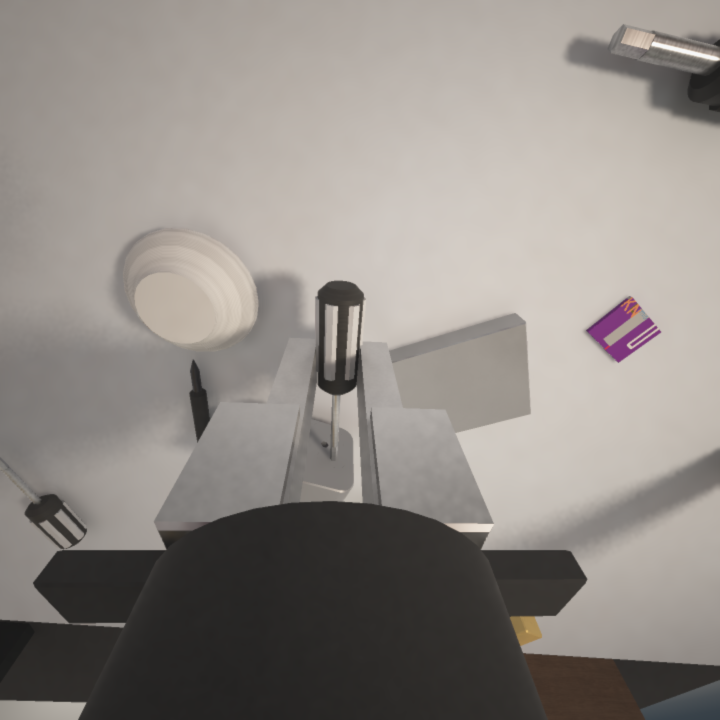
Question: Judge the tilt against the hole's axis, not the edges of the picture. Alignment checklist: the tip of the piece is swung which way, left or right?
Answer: right

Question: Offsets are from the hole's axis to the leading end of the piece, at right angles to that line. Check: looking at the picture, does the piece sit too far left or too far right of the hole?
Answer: Too far right

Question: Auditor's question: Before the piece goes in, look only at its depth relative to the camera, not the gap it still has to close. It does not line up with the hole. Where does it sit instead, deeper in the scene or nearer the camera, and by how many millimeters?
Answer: Nearer the camera, 6 mm
